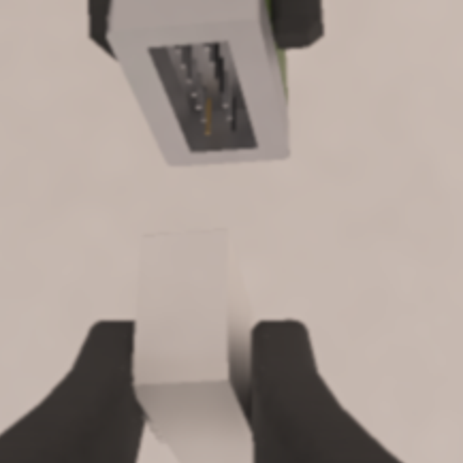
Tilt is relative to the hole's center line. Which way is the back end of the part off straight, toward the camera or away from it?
Toward the camera, by 6°.
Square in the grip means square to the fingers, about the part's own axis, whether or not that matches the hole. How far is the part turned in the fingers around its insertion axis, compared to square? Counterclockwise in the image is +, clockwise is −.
8°
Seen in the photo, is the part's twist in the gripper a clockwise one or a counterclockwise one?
It's a counterclockwise twist.
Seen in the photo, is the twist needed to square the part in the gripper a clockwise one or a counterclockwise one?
It's a clockwise twist.
